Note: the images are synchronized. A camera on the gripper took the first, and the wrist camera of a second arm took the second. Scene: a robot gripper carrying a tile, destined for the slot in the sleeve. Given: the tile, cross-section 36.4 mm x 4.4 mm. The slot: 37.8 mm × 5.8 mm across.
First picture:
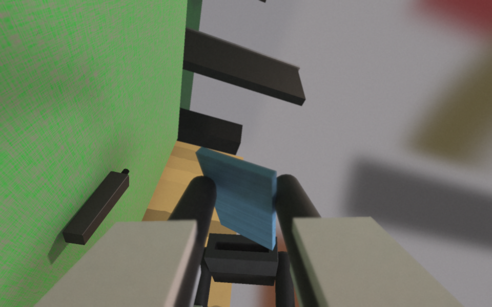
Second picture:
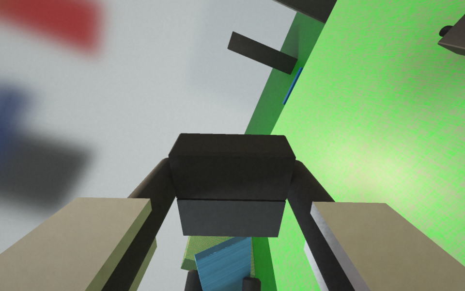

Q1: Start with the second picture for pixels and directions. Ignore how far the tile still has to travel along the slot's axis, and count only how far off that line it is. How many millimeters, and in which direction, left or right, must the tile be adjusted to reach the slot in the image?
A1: 4.3 mm, right
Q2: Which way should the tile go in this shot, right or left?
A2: It should go right.
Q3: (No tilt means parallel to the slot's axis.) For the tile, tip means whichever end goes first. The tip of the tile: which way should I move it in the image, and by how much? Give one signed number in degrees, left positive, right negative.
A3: -3°
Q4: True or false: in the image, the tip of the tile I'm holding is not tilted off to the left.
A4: False
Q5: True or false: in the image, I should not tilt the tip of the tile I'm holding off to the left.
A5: True
